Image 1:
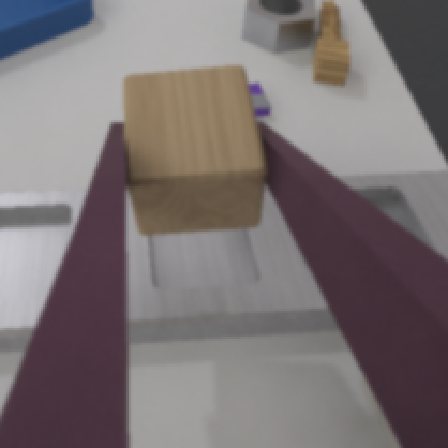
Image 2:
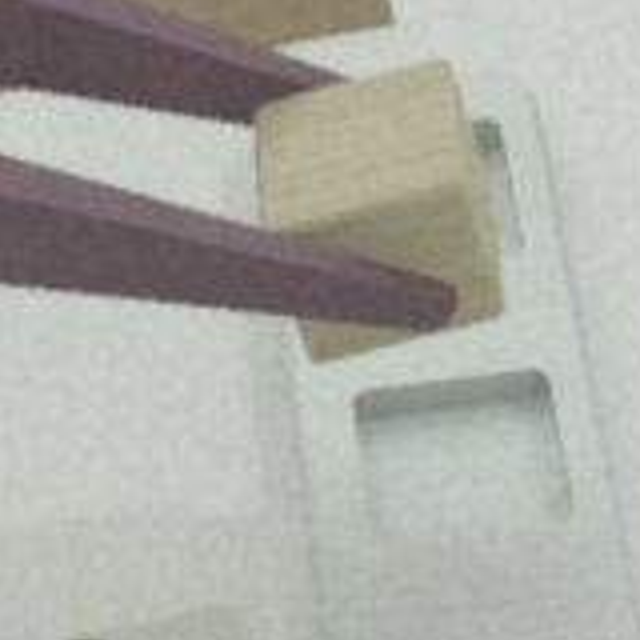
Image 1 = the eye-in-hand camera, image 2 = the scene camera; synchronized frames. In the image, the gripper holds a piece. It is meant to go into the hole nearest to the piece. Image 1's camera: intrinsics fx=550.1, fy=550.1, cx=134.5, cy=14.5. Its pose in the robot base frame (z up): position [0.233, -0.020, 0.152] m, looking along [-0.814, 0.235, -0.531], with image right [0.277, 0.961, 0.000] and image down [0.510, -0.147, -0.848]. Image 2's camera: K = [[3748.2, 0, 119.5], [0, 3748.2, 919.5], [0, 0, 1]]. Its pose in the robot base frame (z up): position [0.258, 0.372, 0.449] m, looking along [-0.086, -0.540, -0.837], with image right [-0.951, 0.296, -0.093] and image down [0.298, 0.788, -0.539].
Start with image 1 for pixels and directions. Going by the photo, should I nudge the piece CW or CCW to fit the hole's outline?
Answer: Nudge it 3° CCW.

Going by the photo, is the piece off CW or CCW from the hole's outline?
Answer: It's off 3° CW.
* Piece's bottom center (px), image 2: (402, 278)
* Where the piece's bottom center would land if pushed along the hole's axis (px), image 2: (409, 436)

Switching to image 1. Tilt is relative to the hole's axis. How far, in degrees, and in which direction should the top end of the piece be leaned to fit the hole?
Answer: 4° to the right

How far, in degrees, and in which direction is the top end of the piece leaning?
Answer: 4° to the left
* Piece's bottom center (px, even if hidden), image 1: (193, 176)
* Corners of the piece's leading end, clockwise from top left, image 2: (308, 240), (486, 192), (502, 317), (317, 365)
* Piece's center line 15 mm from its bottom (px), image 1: (190, 145)
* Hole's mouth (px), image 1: (198, 238)
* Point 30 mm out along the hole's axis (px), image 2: (458, 321)

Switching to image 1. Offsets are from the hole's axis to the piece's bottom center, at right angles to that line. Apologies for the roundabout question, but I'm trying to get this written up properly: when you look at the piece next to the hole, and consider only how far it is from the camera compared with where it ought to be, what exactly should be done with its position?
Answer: Move it farther from the camera

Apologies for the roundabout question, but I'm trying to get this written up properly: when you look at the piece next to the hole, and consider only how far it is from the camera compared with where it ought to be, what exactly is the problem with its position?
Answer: It's too close to the camera
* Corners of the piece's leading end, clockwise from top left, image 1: (137, 135), (238, 126), (256, 224), (141, 233)
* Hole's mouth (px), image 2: (462, 454)
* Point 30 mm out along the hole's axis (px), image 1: (205, 168)
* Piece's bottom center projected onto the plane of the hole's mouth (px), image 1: (186, 261)
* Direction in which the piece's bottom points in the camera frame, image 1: [0.11, 0.70, 0.71]

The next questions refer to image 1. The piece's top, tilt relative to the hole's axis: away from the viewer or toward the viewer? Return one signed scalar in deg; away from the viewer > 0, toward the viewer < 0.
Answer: -14

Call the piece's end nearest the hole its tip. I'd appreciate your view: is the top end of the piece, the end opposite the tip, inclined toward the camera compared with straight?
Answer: Yes
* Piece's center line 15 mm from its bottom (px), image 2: (375, 201)

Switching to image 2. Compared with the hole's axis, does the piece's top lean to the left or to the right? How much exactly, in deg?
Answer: 13° left

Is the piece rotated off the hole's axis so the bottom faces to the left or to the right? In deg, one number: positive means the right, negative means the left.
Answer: +13

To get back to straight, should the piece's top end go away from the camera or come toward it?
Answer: Toward
